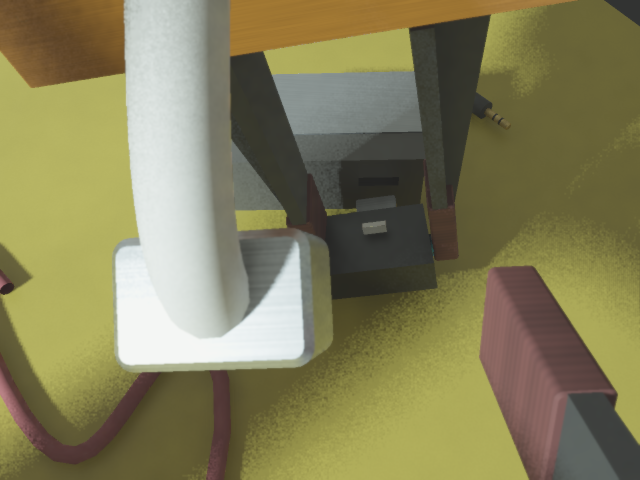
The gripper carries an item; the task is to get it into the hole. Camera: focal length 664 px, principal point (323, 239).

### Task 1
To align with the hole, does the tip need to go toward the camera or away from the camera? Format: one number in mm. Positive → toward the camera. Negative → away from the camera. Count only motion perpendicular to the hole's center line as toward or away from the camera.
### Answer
+6
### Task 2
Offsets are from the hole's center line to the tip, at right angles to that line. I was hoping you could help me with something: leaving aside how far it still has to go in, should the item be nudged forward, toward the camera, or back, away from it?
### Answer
forward
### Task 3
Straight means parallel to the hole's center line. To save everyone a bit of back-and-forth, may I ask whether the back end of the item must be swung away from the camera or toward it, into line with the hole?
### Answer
Away
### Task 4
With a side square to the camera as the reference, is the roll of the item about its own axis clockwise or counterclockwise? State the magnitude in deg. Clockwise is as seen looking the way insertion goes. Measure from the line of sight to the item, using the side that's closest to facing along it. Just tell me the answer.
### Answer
counterclockwise, 6°
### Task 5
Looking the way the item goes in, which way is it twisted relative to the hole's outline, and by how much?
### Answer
Counterclockwise, 10°
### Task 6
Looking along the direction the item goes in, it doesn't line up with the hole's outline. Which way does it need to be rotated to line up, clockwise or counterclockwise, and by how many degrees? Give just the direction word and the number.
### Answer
clockwise 10
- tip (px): (376, 200)
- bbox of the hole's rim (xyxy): [358, 177, 399, 186]
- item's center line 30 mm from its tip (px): (379, 264)
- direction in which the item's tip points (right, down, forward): [0.01, -0.79, 0.61]
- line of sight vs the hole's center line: 49°
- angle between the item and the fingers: 84°
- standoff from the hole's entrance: 5 mm
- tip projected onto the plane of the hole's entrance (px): (375, 191)
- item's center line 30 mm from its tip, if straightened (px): (379, 265)
